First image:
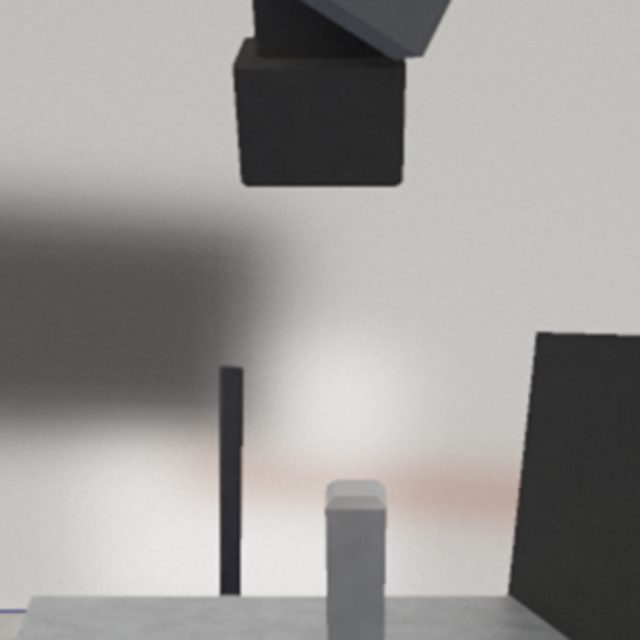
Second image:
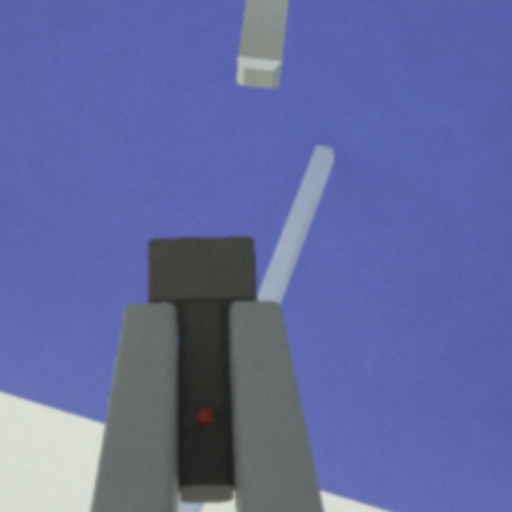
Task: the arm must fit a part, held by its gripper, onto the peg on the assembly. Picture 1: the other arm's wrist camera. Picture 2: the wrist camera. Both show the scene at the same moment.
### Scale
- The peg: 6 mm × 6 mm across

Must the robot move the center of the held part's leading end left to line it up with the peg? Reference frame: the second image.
No
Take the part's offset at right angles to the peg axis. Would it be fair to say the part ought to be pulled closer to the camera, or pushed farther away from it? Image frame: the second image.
pulled
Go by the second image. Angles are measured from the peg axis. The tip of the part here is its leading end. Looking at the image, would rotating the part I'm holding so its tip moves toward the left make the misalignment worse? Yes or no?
Yes
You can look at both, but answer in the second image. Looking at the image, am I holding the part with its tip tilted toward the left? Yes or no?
Yes
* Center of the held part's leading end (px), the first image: (323, 165)
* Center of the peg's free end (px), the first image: (355, 487)
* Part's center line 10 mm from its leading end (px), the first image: (320, 27)
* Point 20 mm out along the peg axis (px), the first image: (355, 269)
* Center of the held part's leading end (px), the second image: (201, 258)
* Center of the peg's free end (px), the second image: (258, 78)
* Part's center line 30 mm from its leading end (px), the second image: (206, 488)
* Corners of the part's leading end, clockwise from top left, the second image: (147, 237), (255, 234), (250, 278), (153, 280)
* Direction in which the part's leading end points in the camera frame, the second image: [-0.03, -0.91, 0.40]
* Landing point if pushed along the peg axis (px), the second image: (226, 86)
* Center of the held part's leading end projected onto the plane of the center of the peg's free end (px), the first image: (328, 471)
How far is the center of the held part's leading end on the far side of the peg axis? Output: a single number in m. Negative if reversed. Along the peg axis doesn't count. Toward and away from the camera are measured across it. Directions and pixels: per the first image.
+0.0045
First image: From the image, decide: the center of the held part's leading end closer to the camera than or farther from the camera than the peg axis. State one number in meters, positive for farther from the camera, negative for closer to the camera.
+0.0045
